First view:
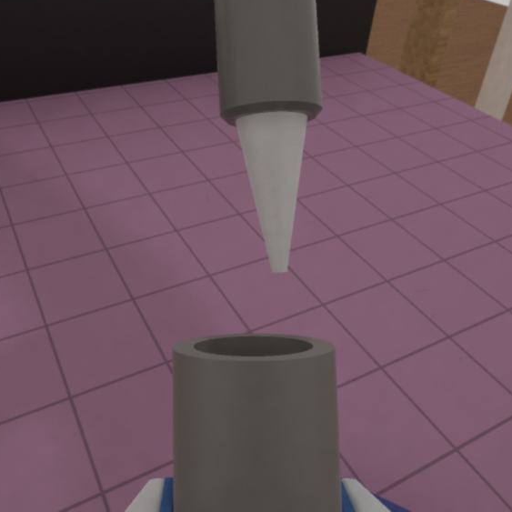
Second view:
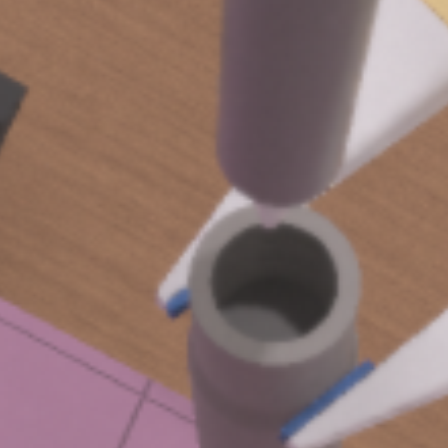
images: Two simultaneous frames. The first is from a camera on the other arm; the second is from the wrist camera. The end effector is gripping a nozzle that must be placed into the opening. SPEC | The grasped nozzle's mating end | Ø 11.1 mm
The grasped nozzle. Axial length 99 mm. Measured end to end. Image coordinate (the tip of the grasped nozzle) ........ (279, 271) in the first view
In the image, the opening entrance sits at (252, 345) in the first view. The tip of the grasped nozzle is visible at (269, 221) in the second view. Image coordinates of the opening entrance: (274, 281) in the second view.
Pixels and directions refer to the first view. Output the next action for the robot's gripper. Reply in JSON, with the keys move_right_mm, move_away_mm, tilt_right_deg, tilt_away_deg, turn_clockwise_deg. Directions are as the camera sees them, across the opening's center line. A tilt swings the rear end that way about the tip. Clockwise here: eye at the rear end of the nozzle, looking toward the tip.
{"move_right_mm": -4.3, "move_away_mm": 2.2, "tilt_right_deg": 2, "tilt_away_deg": 2, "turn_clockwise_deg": 0}
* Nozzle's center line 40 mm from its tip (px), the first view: (265, 14)
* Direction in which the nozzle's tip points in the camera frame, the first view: [0.05, 0.99, -0.09]
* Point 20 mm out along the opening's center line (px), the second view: (276, 230)
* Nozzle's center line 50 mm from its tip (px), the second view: (293, 48)
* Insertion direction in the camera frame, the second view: [-0.04, 0.27, 0.96]
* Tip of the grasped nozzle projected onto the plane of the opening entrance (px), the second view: (269, 250)
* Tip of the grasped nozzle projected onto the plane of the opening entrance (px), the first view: (281, 347)
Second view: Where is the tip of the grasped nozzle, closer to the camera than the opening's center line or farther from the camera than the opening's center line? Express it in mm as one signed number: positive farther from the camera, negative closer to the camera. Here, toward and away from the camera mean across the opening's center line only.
+4.8
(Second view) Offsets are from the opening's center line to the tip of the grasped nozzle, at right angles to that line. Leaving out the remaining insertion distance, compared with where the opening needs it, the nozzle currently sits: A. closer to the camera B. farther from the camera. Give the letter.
B
